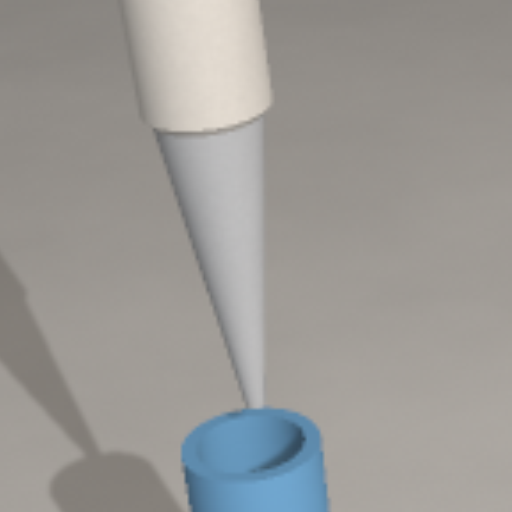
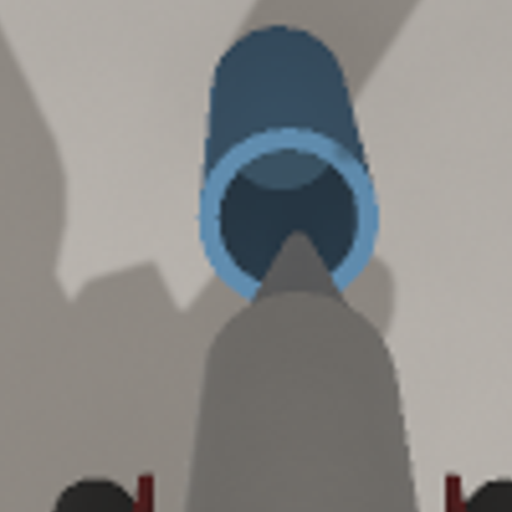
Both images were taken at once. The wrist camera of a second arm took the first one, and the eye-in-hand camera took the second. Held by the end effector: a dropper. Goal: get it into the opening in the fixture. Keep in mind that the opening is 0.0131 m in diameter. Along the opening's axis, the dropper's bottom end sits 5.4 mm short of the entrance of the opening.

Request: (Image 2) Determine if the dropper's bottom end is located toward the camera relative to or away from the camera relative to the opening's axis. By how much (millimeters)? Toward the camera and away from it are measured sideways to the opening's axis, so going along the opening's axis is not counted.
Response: 1.0 mm away
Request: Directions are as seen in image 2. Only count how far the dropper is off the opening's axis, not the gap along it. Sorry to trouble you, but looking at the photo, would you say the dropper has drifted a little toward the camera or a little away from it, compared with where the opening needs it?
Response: away
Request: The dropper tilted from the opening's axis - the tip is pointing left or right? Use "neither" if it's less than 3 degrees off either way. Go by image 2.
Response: neither
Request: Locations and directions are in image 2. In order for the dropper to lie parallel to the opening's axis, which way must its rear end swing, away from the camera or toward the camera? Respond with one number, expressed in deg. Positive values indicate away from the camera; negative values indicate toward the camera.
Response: 1
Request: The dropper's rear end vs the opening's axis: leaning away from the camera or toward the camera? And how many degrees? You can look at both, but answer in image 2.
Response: 1 degree toward
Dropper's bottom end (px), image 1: [255, 404]
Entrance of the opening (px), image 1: [250, 443]
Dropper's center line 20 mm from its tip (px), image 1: [230, 251]
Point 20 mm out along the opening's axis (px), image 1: [229, 294]
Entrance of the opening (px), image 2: [288, 218]
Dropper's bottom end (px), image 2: [298, 246]
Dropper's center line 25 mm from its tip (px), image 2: [298, 336]
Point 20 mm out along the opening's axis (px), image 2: [293, 285]
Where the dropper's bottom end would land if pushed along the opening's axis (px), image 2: [296, 229]
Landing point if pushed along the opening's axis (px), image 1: [261, 442]
